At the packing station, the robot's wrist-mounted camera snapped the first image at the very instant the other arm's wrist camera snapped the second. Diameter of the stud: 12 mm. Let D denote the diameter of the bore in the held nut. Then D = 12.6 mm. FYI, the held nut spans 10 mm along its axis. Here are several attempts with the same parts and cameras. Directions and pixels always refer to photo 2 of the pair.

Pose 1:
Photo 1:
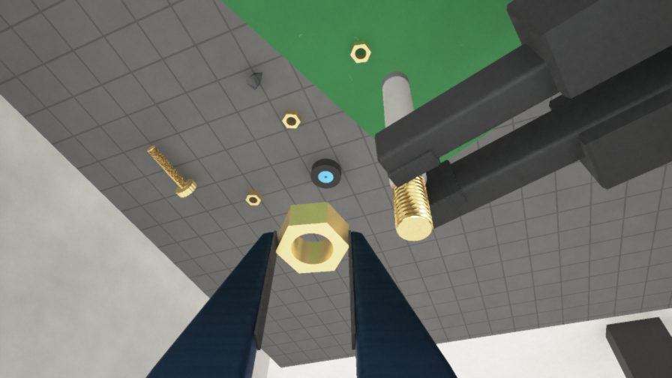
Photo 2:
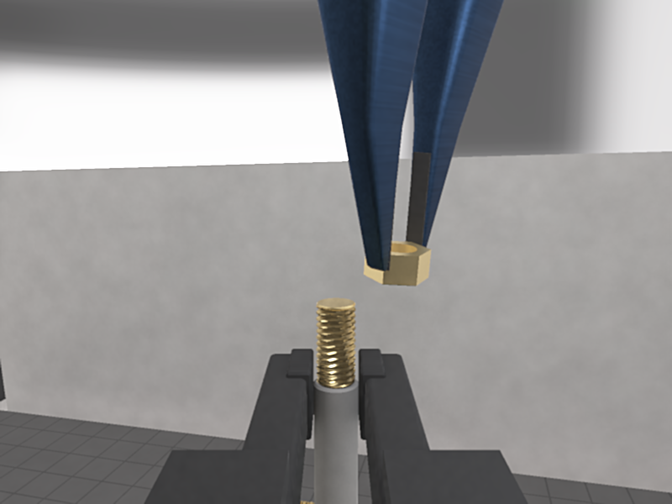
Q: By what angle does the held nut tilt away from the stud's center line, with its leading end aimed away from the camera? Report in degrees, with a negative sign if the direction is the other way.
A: 6

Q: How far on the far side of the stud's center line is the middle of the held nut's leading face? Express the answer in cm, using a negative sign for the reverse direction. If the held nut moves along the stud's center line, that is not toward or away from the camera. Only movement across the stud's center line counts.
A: 2.6

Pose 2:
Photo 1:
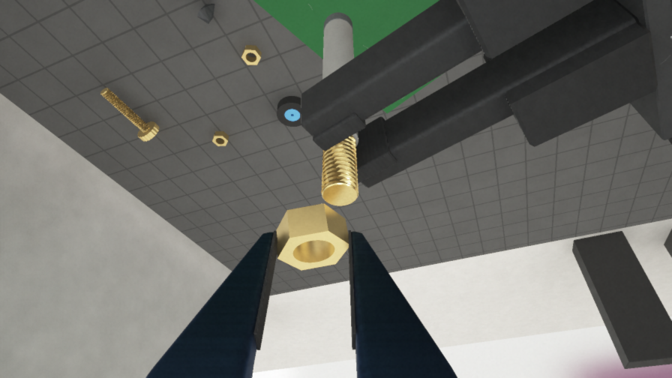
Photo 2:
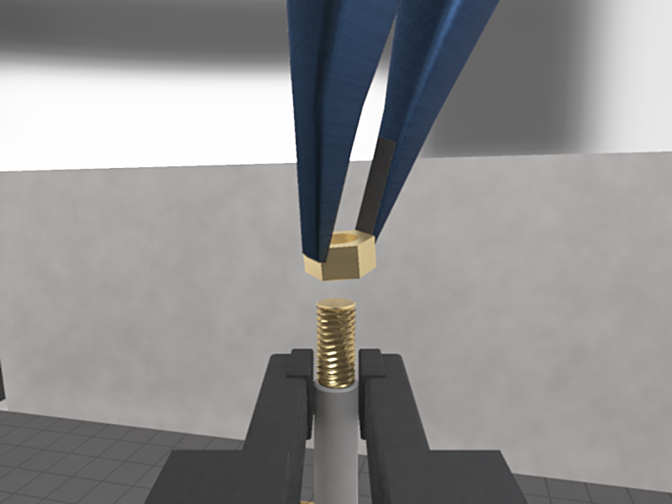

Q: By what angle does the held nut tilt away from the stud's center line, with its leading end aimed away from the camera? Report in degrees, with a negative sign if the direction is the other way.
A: 7

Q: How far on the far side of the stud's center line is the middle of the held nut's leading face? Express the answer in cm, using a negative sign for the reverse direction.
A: 1.0

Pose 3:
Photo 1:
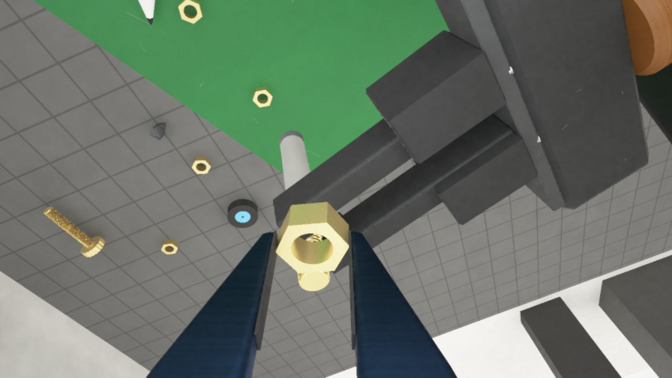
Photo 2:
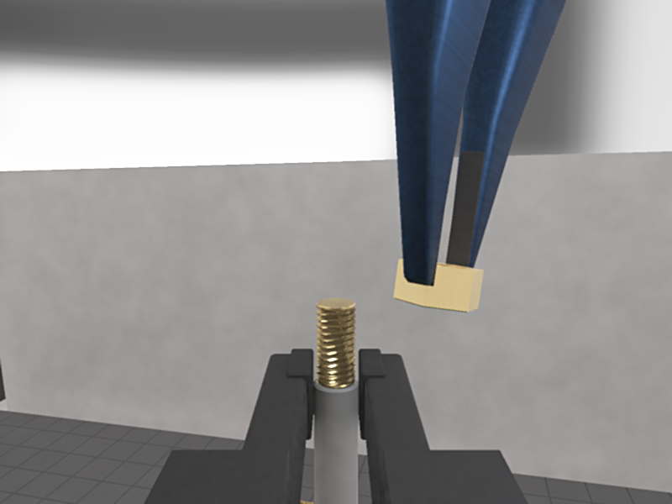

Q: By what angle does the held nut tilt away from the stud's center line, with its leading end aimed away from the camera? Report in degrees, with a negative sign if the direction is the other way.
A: -7

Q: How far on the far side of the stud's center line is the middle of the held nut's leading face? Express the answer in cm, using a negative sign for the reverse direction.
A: -1.5

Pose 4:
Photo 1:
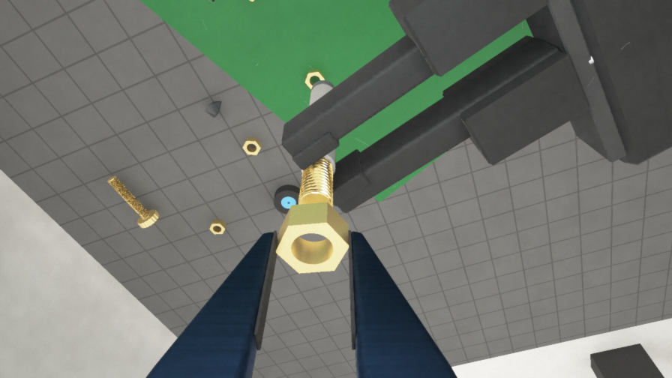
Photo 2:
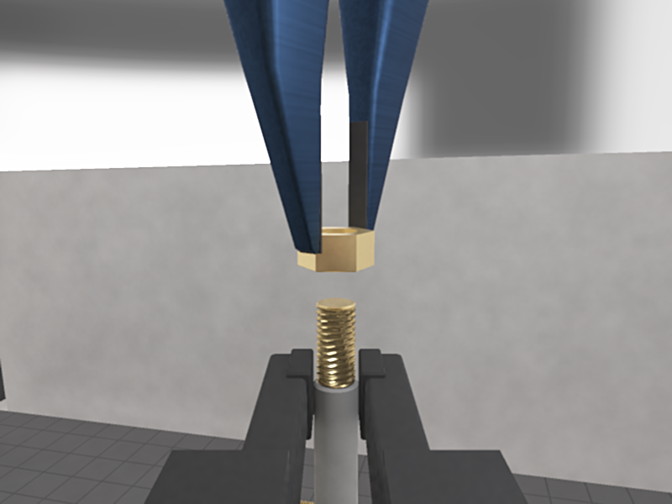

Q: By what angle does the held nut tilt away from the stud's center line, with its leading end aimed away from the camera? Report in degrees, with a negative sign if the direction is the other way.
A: 0

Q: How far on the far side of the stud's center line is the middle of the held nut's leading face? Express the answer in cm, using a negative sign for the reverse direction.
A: 0.0

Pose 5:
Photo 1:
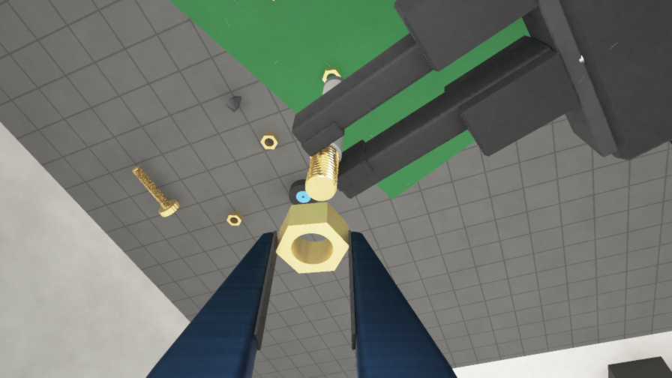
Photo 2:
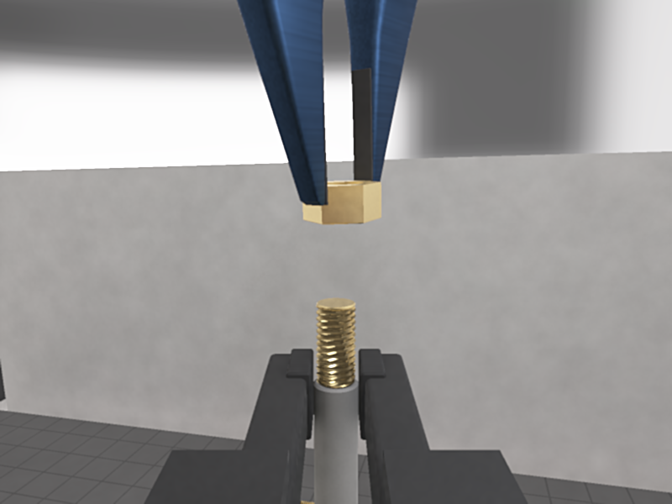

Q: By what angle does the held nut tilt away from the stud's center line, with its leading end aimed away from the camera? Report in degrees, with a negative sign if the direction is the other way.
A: 3

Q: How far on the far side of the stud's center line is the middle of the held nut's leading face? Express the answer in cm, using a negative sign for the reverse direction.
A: -0.1
